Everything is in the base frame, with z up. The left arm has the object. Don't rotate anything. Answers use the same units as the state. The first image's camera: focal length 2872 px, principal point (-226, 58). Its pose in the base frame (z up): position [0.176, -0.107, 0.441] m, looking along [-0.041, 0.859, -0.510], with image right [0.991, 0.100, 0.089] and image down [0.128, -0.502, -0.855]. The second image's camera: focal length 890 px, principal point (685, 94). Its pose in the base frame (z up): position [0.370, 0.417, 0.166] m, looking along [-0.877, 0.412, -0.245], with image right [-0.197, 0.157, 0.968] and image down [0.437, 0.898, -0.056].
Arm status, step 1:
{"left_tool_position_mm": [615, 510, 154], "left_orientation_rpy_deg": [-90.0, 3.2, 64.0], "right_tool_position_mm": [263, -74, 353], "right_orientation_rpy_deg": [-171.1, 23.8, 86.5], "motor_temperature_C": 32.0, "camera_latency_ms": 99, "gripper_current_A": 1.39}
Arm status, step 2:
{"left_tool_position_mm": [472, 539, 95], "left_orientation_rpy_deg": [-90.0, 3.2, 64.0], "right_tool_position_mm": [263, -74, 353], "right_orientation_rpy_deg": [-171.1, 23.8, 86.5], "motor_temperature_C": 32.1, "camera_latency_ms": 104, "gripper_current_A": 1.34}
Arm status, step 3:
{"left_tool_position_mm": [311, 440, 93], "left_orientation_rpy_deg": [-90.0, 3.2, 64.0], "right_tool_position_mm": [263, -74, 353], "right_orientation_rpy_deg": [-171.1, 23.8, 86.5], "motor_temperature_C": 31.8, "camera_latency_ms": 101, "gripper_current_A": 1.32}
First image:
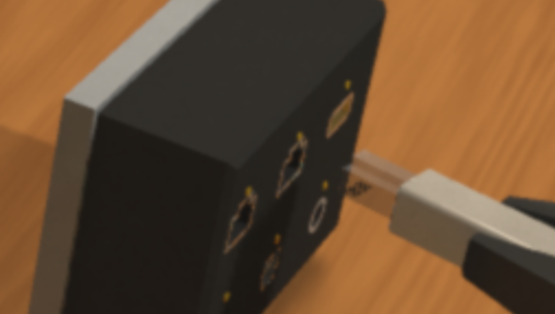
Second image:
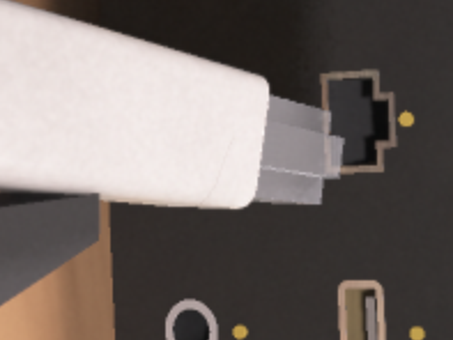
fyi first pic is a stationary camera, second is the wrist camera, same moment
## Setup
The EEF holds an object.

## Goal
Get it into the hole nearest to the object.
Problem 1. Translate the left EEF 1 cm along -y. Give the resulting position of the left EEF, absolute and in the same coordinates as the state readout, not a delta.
[311, 430, 93]
